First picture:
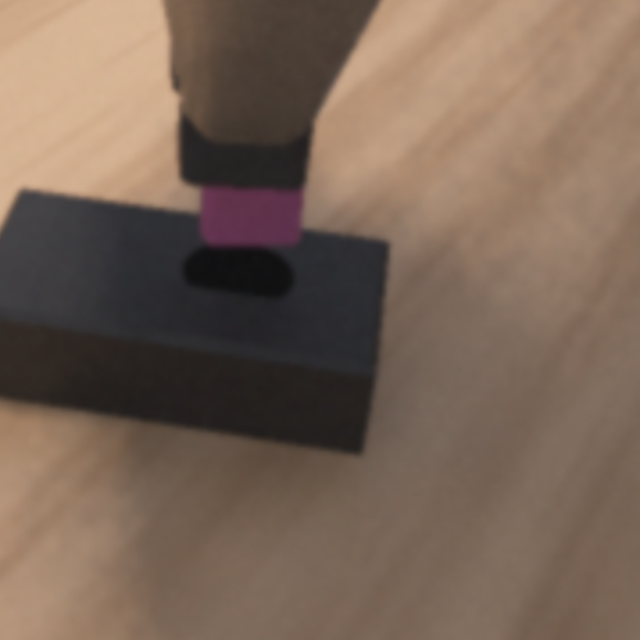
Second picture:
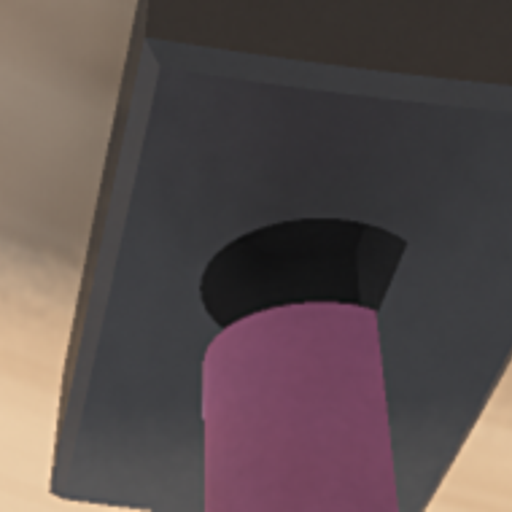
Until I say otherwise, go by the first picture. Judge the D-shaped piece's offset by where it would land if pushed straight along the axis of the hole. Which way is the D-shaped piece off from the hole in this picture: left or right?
right
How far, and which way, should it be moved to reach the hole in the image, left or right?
0.8 mm left
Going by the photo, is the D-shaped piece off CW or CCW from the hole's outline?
It's off 12° CCW.
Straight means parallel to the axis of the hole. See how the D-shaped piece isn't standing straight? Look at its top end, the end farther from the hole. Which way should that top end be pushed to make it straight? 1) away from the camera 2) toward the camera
1
